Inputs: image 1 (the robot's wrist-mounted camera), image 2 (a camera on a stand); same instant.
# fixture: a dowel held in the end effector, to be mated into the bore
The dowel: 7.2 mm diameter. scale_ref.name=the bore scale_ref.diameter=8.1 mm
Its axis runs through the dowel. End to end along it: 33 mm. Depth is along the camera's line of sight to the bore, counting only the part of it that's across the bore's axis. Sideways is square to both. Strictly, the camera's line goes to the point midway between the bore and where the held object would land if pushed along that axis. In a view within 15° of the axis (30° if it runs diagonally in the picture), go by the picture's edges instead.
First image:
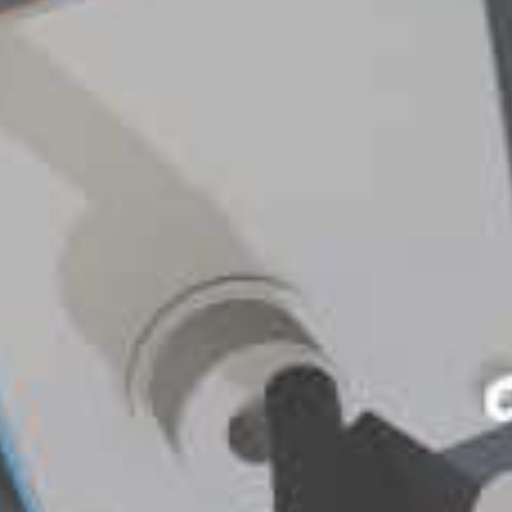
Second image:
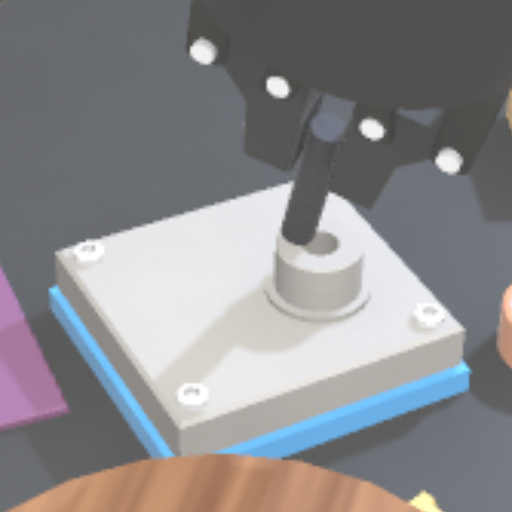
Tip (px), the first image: [301, 395]
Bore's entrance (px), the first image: [266, 427]
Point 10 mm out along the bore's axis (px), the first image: [302, 481]
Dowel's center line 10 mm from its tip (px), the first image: [309, 458]
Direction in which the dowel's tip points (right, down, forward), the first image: [0.04, -0.59, 0.81]
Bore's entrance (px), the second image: [319, 243]
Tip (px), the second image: [298, 231]
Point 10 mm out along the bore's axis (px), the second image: [321, 204]
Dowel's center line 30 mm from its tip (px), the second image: [326, 137]
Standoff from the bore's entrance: 0.14 cm
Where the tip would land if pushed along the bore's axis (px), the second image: [297, 236]
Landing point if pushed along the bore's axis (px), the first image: [295, 388]
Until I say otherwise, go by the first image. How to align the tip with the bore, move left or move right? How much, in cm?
Left, 0.46 cm
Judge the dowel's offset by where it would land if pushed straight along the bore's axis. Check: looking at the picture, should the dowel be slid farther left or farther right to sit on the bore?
Farther left
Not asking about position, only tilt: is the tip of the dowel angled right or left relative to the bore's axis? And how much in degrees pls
Right, 16°
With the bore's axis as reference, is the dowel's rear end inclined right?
No
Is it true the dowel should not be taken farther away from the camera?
No
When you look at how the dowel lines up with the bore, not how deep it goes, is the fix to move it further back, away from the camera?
Yes
